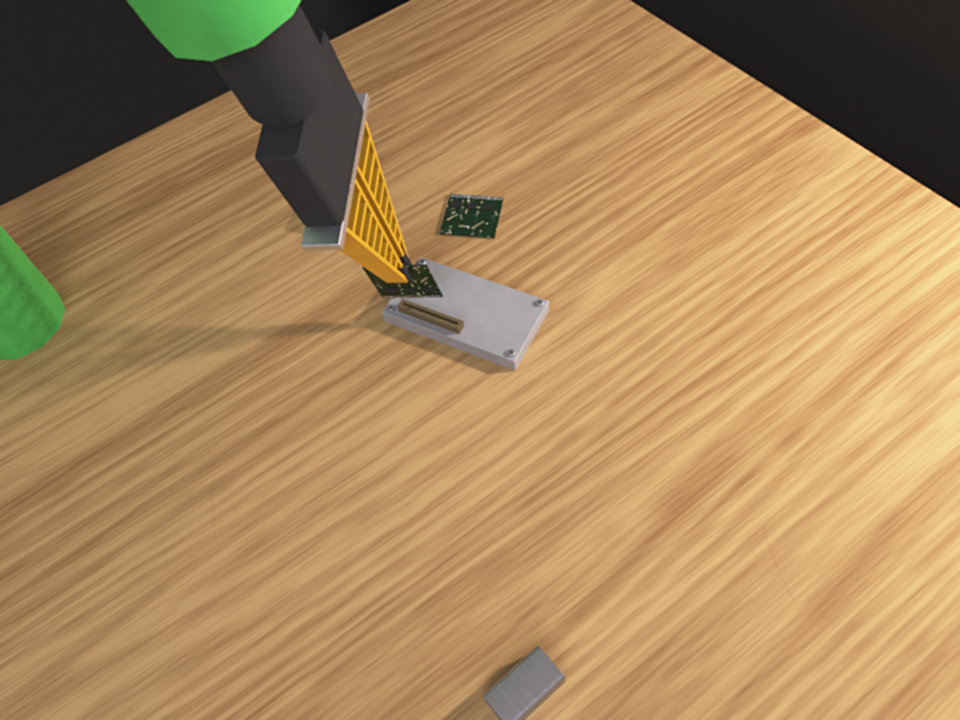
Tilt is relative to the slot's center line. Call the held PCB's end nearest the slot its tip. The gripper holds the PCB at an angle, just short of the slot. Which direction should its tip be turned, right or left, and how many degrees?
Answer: Left, 8.7 degrees

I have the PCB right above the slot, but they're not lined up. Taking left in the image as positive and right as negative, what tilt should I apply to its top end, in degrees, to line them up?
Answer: -8.7°

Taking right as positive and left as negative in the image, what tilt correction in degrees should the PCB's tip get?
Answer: -8.7°

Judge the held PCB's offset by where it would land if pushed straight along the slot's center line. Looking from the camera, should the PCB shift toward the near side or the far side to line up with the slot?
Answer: Near side

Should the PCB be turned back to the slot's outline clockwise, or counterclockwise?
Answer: clockwise

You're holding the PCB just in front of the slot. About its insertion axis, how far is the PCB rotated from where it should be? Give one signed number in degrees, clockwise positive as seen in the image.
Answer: -20.5°

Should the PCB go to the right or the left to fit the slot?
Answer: It should go to the right.

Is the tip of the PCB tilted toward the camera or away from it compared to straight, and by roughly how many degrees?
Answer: Away from the camera, 7.3°

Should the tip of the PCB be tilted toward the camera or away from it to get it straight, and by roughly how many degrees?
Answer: Toward the camera, 7.3°

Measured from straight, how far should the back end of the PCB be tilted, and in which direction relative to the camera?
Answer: 7.3°, away from the camera
